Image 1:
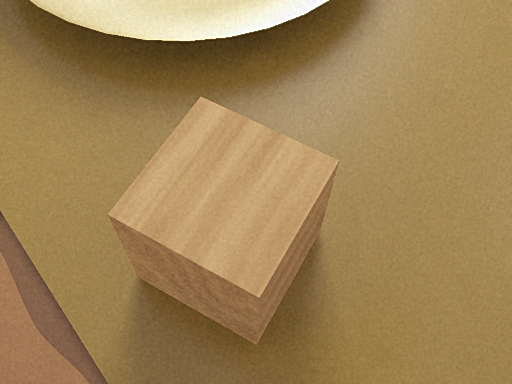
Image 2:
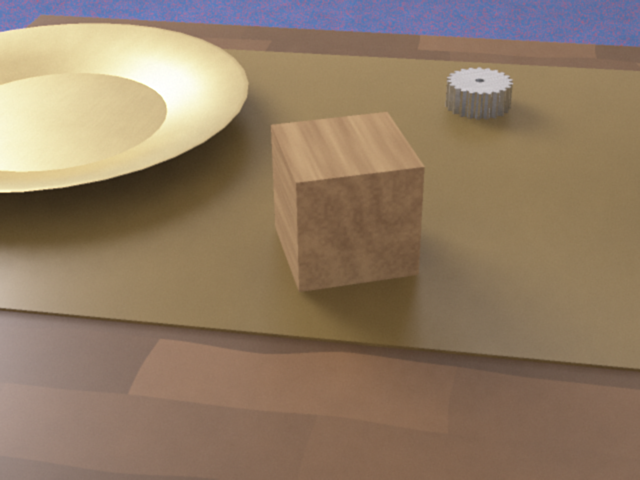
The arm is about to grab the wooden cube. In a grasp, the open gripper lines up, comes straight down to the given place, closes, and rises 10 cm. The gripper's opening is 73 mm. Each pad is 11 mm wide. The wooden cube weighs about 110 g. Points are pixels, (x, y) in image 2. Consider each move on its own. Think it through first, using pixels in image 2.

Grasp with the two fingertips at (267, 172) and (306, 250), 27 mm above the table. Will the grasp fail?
Way in: clear.
The fingers overlap it by 30 mm from their tips.
Width at the pads: 56 mm
Once gripped, the pads press on it head-on.
Weight: about 110 g
Center of mass: (344, 199), 28 mm horizontally from the middle of where it's gripped
The pads can hold that.
Answer: No

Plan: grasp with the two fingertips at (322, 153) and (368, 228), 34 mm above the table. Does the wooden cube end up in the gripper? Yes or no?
Way in: clear.
The fingers overlap it by 23 mm from their tips.
Width at the pads: 57 mm
Once gripped, the pads press on it head-on.
Weight: about 110 g
Center of mass: (344, 199), 0 mm horizontally from the middle of where it's gripped
The pads can hold that.
Answer: Yes

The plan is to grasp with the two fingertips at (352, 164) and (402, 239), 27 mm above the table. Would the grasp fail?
Way in: clear.
The fingers overlap it by 30 mm from their tips.
Width at the pads: 57 mm
Once gripped, the pads press on it head-on.
Weight: about 110 g
Center of mass: (344, 199), 15 mm horizontally from the middle of where it's gripped
The pads can hold that.
Answer: No
